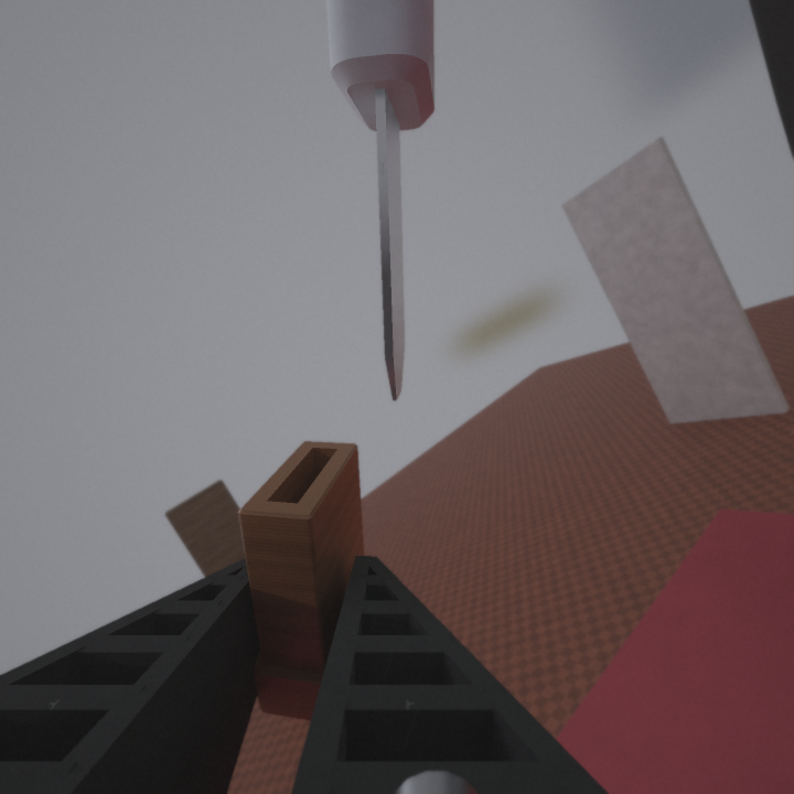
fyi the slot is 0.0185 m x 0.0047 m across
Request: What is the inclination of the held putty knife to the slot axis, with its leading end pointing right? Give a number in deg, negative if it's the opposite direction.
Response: -0.3
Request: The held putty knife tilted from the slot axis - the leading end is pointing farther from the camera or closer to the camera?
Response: Closer
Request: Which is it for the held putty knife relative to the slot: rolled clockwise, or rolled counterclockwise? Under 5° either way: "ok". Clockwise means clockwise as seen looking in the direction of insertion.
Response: ok
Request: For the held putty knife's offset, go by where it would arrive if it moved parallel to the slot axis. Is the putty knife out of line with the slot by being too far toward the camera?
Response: No
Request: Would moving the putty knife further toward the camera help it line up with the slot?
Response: Yes
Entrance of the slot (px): x=306, y=472
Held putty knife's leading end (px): x=397, y=395
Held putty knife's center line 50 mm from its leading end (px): x=387, y=66
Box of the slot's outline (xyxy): [266, 447, 337, 503]
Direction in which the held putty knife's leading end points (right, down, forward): [0.03, 0.97, 0.25]
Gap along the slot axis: 9.5 mm
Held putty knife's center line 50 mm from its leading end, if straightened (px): x=387, y=57
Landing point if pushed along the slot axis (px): x=398, y=445
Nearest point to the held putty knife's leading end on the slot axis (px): x=300, y=416
